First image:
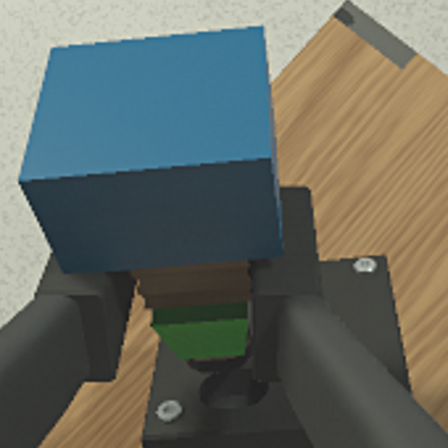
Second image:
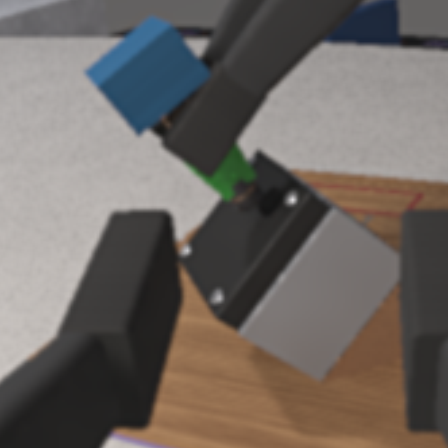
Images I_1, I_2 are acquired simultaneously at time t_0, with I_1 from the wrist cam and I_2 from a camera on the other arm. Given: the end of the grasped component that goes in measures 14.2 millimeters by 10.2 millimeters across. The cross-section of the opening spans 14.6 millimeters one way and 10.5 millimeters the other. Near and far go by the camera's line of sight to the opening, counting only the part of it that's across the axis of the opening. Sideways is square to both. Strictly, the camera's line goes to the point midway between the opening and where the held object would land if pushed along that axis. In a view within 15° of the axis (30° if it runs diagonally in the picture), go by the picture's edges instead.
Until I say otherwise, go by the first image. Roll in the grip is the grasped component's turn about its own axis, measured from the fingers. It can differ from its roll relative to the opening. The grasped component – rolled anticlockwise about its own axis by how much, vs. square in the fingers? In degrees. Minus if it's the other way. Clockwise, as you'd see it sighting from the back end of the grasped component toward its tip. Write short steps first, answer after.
Across its tip, its midline runs from (185, 353) to (251, 348)
Square in the fingers, that would run from (186, 352) to (251, 349)
So it's rolled about 2° anticlockwise
Answer: 2

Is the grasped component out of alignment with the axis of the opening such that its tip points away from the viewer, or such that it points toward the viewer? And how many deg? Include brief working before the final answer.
If it were straight, the grasped component would be seen about 47° from end-on
It's seen about 33° from end-on
Its back end leans 47 - 33 = 14° toward the viewer, so its tip points away from the viewer
Answer: 14 degrees away

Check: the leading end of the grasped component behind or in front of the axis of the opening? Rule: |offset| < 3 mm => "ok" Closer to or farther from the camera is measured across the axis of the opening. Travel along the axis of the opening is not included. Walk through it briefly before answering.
The first image: tip at (218, 351), opening at (233, 388)
The second image: tip at (249, 200), opening at (270, 201)
Let g be the gap along the axis, d the offset away from the first image's camera, and s the offset to the right in the first image
s ≈ -1.3 mm
In the first image it looks 7.9 mm out along the axis: 0.7 g + 0.72 d = 7.9
In the second image it looks 3.6 mm across the axis (down is positive): 0.99 d + 0.15 s = 3.6
Solving: g = 7.3 mm, d = 3.8 mm
Answer: Behind
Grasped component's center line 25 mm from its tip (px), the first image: (198, 276)
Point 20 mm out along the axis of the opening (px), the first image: (216, 315)
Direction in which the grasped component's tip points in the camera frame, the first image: [0.10, 0.64, 0.76]
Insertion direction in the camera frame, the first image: [0.14, 0.81, 0.58]
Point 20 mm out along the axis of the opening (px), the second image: (225, 170)
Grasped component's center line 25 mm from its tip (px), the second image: (204, 145)
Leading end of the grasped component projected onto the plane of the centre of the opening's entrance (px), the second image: (266, 211)
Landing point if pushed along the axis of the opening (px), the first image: (224, 376)

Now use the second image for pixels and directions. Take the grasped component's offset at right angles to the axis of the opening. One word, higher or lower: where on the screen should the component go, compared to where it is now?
higher

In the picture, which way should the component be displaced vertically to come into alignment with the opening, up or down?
Up
